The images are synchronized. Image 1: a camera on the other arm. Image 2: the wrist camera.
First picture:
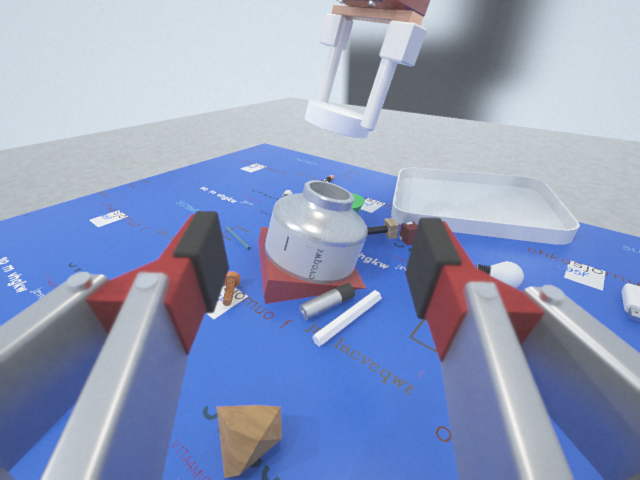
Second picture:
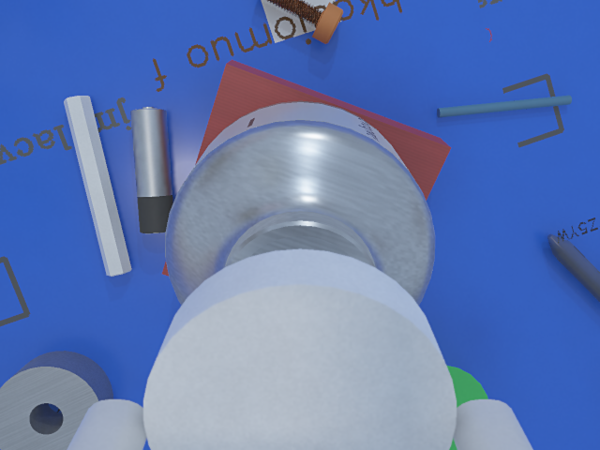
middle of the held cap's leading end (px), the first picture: (336,127)
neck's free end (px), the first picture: (329,190)
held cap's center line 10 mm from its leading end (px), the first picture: (339,114)
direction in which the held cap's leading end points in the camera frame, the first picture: [-0.27, 0.84, 0.47]
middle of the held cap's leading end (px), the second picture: (299,374)
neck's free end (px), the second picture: (300,297)
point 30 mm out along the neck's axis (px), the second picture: (300,356)
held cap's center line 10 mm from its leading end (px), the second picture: (299,409)
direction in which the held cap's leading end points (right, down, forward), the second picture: [0.00, -0.36, 0.93]
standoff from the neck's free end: 55.1 mm
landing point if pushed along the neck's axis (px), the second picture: (299,255)
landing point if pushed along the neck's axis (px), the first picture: (318,190)
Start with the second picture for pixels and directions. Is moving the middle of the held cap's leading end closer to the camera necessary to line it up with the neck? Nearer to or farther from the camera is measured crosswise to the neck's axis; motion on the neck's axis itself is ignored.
no
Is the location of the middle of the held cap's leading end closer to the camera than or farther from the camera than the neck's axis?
closer
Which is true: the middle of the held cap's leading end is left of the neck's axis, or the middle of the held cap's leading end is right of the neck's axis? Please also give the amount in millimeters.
0.1 mm left
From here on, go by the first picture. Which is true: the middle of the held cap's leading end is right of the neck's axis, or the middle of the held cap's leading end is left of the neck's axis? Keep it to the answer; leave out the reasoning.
left
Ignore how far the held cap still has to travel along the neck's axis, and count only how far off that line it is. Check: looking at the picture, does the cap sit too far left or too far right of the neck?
Too far left
